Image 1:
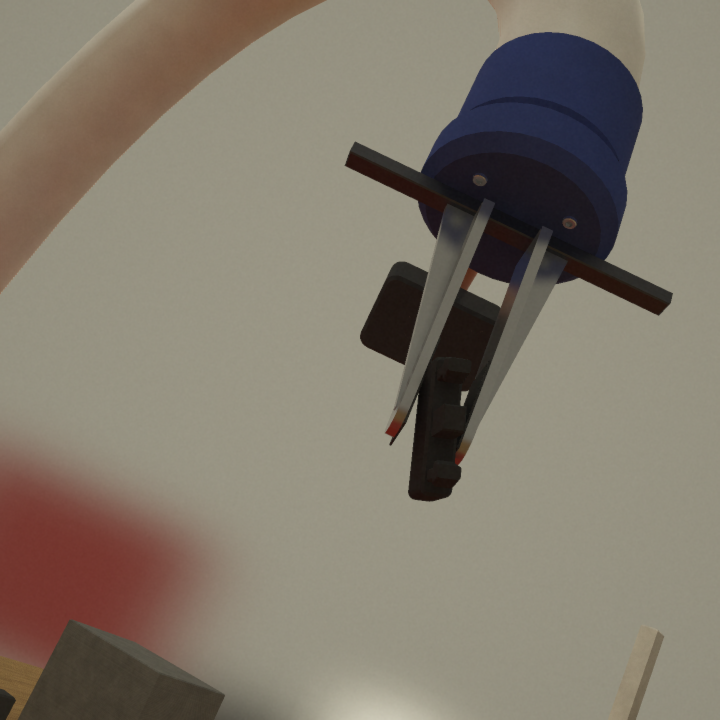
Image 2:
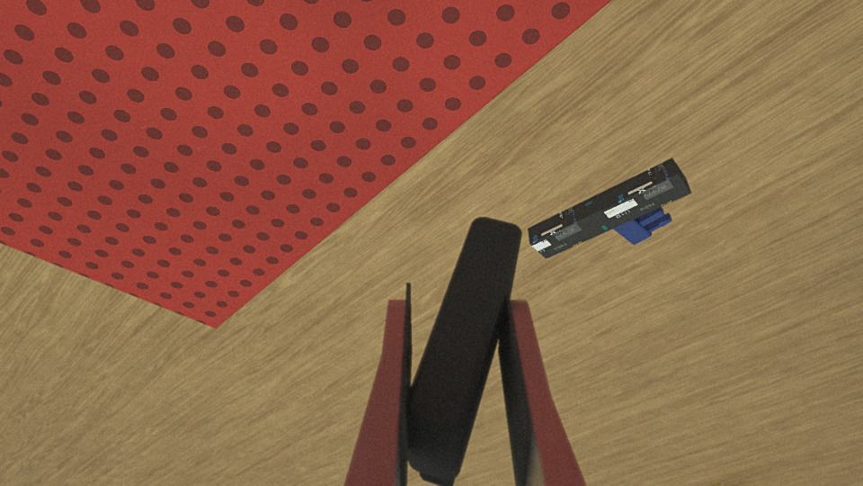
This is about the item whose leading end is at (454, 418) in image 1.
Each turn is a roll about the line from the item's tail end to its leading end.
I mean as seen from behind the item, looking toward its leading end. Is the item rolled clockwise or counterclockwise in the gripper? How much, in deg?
Clockwise, 18°

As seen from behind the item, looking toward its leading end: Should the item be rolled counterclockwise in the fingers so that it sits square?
Yes
